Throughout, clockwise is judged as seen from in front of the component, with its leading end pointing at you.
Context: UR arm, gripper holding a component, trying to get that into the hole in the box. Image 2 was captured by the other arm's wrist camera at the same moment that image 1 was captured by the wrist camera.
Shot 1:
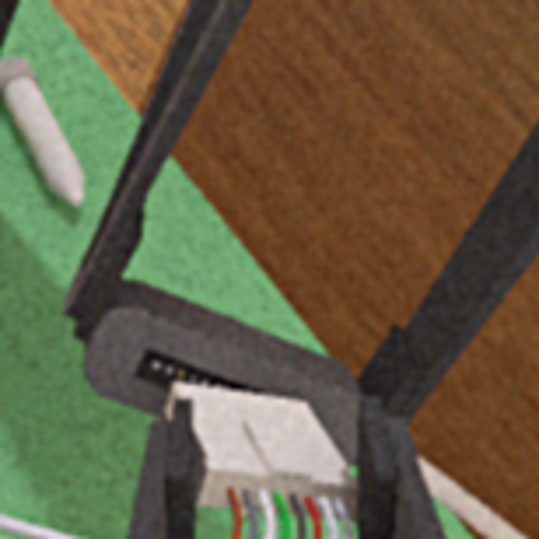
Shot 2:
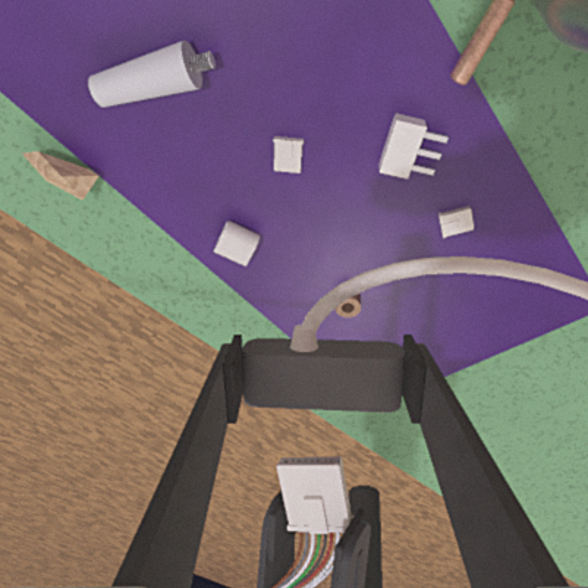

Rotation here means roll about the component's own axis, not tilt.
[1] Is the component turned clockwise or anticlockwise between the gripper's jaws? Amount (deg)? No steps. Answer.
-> anticlockwise, 17°
